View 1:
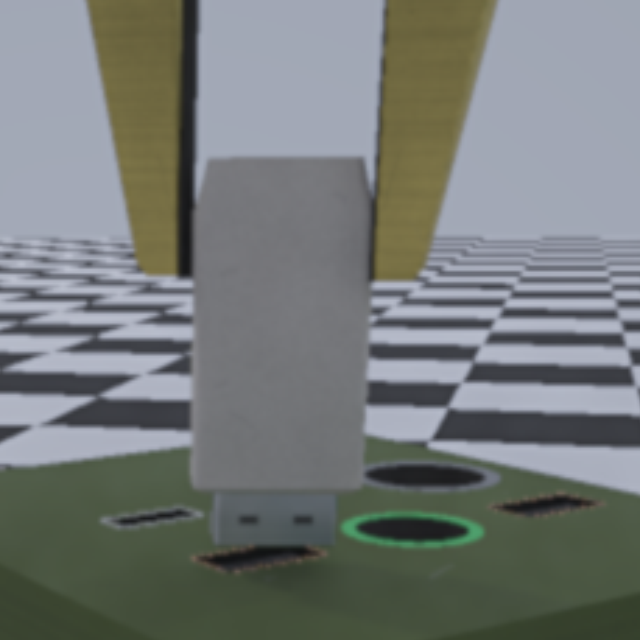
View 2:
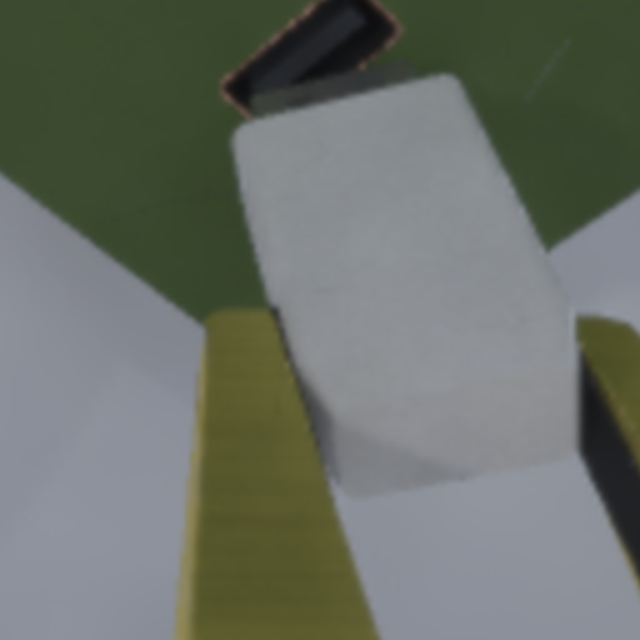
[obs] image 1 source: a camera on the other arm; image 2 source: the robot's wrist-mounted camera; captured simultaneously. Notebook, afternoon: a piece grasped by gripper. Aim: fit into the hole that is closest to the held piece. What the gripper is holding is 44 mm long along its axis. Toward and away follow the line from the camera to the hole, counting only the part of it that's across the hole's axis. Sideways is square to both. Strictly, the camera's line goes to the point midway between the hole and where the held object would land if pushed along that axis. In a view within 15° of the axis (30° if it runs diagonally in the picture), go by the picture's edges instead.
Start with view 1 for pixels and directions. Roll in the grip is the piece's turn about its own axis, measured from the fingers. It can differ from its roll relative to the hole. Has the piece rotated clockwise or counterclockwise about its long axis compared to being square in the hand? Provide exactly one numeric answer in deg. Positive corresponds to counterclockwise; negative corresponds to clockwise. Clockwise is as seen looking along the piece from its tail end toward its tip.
18
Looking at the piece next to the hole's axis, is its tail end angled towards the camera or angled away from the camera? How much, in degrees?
1° away
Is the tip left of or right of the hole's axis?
Right
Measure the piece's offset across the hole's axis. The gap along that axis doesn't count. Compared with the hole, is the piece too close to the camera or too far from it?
Too close
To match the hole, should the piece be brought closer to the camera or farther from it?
Farther
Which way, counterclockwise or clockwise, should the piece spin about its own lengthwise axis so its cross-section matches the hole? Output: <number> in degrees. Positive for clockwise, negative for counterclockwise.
-32
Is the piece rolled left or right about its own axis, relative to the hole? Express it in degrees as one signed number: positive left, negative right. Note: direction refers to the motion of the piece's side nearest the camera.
32
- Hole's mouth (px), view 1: (259, 556)
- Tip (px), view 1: (272, 539)
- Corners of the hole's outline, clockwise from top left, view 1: (190, 558), (288, 541), (327, 554), (228, 572)
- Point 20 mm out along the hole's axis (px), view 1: (262, 395)
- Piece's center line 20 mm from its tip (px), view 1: (277, 372)
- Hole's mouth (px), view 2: (309, 59)
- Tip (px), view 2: (333, 109)
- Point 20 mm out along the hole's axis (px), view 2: (351, 183)
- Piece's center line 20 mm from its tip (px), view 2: (381, 236)
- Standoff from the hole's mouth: 3.1 mm
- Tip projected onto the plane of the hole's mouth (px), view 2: (327, 91)
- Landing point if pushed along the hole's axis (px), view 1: (272, 564)
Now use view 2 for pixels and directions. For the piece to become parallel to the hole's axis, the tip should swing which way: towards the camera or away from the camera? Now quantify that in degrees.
0°
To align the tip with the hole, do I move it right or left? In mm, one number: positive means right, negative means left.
-0.6
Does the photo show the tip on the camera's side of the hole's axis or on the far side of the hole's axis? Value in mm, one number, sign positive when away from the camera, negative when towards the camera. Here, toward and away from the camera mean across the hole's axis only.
4.1
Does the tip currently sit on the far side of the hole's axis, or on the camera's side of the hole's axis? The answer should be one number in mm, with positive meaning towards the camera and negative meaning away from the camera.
-4.1
